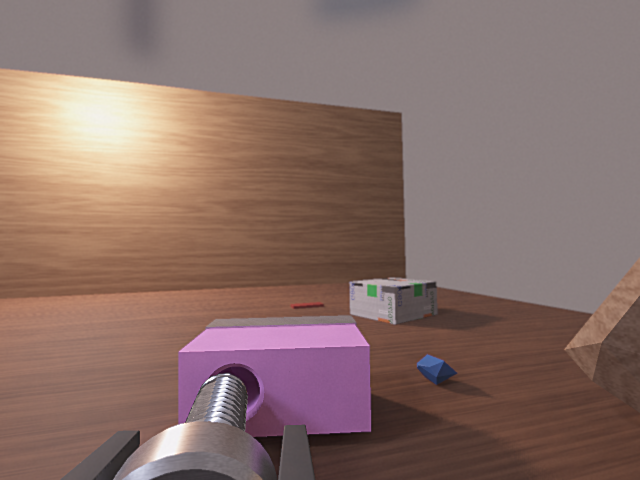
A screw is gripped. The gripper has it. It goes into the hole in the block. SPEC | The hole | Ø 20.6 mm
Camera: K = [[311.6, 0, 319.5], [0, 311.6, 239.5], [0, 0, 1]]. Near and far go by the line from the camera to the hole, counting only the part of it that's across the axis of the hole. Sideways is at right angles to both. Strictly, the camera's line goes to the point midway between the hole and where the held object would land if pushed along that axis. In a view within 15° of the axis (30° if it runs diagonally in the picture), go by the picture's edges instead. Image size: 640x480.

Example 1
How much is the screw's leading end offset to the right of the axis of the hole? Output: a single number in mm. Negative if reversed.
-3.3
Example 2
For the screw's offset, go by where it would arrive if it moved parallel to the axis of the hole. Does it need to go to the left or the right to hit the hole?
right
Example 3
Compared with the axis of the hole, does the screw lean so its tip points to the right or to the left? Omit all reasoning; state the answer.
left
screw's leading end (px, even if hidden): (222, 397)
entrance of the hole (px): (234, 393)
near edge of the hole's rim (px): (245, 370)
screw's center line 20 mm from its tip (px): (215, 426)
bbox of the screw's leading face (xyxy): [198, 374, 246, 421]
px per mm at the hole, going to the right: 2.4
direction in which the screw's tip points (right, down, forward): [-0.19, 0.03, 0.98]
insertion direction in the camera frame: [-0.05, 0.03, 1.00]
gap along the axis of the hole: 4.7 mm
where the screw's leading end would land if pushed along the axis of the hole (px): (225, 392)
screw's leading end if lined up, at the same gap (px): (231, 398)
